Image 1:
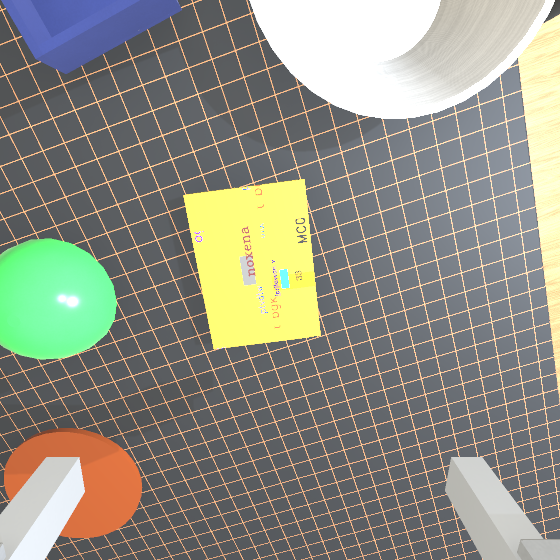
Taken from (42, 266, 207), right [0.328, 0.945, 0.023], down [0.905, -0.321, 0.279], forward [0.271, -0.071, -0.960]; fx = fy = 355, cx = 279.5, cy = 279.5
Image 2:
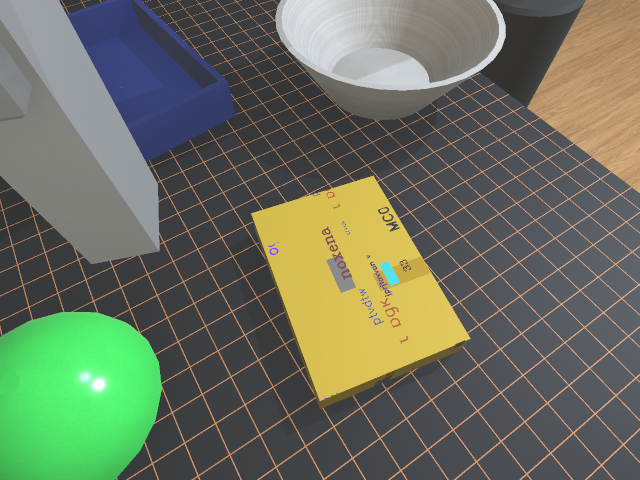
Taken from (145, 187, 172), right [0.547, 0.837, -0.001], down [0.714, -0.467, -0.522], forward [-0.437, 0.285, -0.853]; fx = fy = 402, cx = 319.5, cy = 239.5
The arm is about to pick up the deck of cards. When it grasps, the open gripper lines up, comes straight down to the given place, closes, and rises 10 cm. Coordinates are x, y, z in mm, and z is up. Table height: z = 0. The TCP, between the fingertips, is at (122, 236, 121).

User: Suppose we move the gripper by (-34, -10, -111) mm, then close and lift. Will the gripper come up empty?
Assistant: No

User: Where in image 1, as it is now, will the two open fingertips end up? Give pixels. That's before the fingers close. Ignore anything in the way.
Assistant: (139, 276) and (327, 278)

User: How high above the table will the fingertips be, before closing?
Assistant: 9 mm

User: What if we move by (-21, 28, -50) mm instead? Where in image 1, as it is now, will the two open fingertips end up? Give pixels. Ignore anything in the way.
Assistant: (183, 316) and (444, 318)

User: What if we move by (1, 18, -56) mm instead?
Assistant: (186, 360) and (426, 362)

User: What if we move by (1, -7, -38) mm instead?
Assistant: (118, 402) and (385, 404)
